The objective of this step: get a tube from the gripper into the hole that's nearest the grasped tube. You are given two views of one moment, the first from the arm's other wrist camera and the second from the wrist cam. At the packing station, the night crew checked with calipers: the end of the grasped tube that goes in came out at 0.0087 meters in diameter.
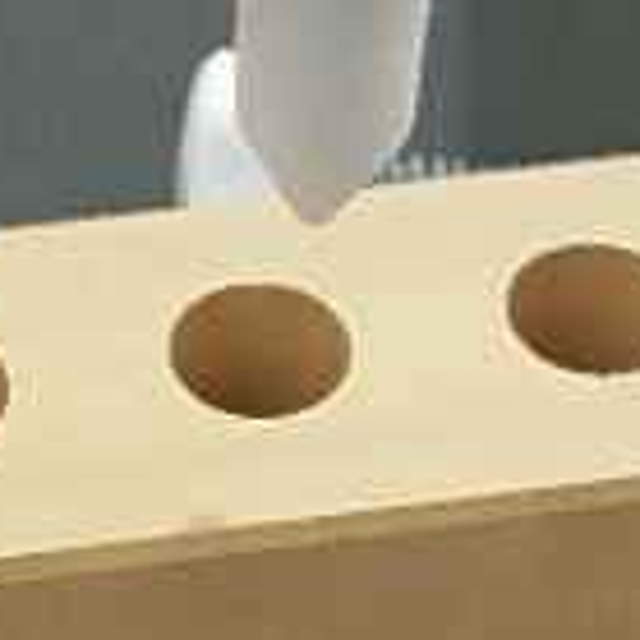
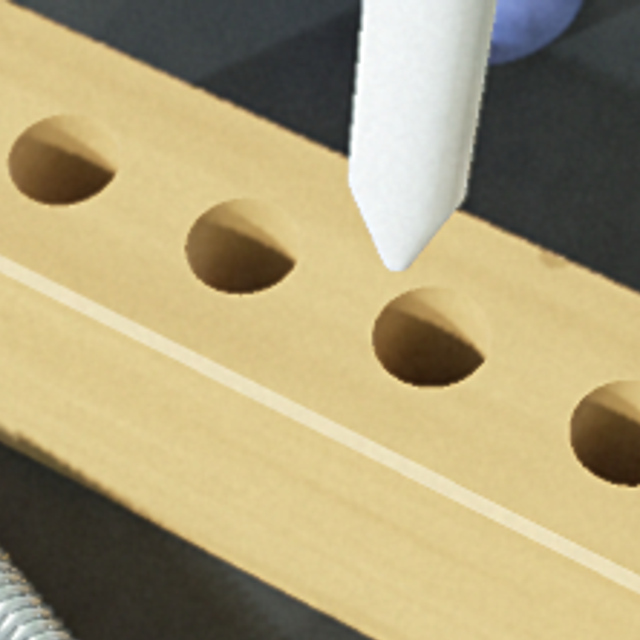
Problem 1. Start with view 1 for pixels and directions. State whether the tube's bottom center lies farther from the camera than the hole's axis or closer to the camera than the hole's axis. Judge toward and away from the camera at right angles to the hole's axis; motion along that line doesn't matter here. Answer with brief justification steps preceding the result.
View 1: bottom at (315, 208), hole at (260, 349)
View 2: bottom at (397, 261), hole at (431, 336)
Let g be the gap along the axis, d the offset away from view 1's camera, and s the offset to the right in view 1
s ≈ 2.5 mm
In view 1 it looks 7.0 mm out along the axis: 0.71 g + 0.7 d - 0.01 s = 7.0
In view 2 it looks 5.8 mm out along the axis: 0.57 g - 0.59 d + 0.57 s = 5.8
Solving: g = 8.8 mm, d = 1.1 mm
Final answer: farther
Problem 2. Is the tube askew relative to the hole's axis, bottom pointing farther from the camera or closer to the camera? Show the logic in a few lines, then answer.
Bottom at (315, 208)
10 mm back along its center line: (326, 75)
If it were straight, that would be at (324, 42)
The difference has a component of 28.5 px closer to the camera
At about 14.44 px/mm, that's 28.5 / 14.44 = 2.0 mm
Its top leans asin(2.0 / 10) = 12° that way, so its bottom points farther from the camera
Final answer: farther
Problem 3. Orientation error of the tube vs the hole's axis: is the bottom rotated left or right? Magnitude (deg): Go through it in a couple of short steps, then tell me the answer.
Bottom at (315, 208)
10 mm back along its center line: (326, 75)
If it were straight, that would be at (324, 42)
The difference has a component of 3.2 px right
At about 20.96 px/mm, that's 3.2 / 20.96 = 0.2 mm
Its top leans asin(0.2 / 10) = 1° that way, so its bottom points left
Final answer: left, 1 degree
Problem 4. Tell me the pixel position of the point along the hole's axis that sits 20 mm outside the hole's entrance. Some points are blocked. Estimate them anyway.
(271, 33)
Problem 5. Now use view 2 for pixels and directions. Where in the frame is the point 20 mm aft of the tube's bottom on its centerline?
(425, 42)
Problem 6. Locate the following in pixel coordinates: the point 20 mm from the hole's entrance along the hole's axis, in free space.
(428, 173)
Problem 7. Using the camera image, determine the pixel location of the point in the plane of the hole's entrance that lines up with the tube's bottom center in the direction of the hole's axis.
(400, 327)
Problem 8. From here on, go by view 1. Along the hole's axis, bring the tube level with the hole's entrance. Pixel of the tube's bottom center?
(308, 337)
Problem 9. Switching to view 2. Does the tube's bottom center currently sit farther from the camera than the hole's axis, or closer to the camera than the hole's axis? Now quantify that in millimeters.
farther, 1.0 mm
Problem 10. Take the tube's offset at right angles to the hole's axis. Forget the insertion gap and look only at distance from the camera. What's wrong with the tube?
Too far from the camera.
